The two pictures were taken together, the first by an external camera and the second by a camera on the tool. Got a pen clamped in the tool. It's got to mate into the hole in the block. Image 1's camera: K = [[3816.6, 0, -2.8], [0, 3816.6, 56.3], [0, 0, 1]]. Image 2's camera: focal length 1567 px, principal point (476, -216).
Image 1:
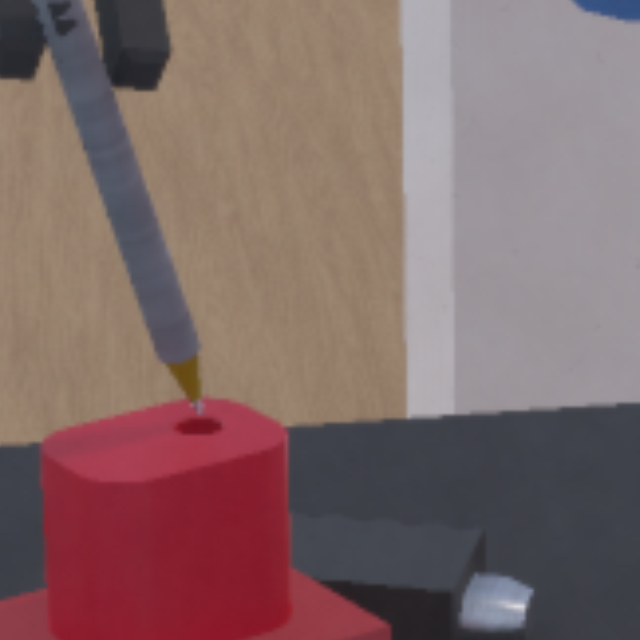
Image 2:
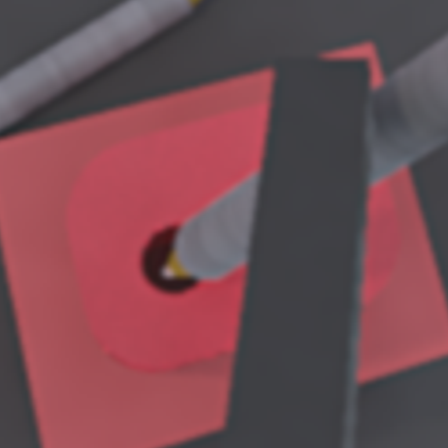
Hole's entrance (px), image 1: (198, 425)
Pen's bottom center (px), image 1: (200, 413)
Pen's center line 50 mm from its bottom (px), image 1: (117, 172)
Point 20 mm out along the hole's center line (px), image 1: (195, 314)
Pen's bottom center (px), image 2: (167, 272)
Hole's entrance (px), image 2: (176, 259)
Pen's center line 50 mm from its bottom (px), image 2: (340, 159)
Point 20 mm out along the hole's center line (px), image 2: (181, 245)
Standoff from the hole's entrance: 1 mm
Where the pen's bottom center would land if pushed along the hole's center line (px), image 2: (167, 273)
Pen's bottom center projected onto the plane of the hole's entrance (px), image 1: (201, 421)
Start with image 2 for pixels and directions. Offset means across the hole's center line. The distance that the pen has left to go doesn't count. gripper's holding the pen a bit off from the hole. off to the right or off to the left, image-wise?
to the left
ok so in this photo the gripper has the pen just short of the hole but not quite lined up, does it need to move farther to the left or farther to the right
farther to the right
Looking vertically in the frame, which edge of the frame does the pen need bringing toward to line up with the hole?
The top edge
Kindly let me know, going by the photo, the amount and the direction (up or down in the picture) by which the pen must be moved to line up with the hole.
Up, 2 mm
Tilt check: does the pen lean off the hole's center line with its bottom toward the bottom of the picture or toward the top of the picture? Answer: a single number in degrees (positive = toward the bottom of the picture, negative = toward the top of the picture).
9
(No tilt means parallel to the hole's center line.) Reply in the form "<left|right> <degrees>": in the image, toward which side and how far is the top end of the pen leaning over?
right 18
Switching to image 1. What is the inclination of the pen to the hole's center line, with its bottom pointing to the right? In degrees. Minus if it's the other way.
15
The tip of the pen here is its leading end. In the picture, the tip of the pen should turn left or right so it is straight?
left
